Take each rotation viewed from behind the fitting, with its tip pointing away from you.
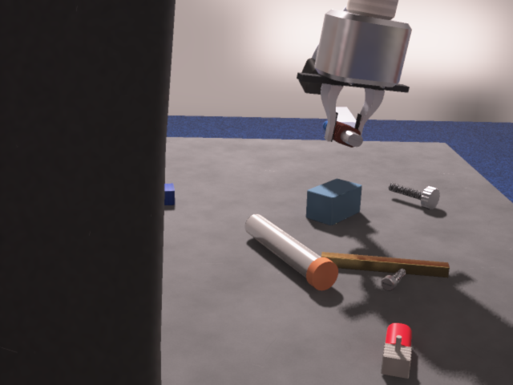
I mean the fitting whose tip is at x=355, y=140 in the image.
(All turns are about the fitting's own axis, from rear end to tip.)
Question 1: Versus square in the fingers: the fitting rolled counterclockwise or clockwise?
Counterclockwise

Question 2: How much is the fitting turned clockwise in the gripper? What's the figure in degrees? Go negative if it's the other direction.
-13.2
